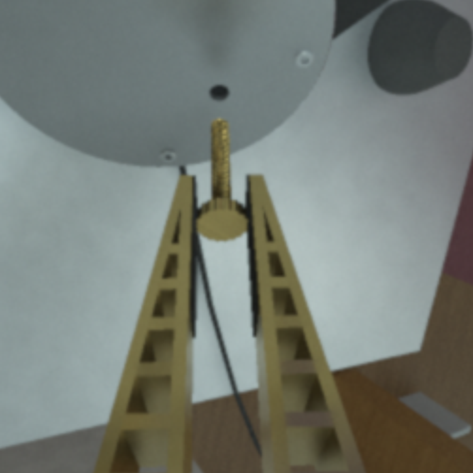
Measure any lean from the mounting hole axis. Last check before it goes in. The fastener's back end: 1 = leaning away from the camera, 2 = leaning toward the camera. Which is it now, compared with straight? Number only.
2
